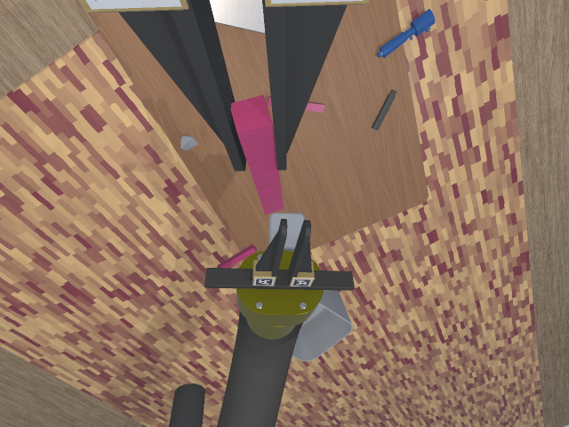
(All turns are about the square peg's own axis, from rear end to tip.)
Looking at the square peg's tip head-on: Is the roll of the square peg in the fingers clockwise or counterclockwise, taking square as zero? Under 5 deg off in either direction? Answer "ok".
Clockwise

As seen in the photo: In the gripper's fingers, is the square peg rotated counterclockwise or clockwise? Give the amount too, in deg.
Counterclockwise, 15 deg

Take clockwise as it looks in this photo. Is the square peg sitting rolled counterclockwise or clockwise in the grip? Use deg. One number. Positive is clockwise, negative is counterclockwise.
-15

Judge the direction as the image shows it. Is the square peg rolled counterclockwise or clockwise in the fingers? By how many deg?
Counterclockwise, 15 deg
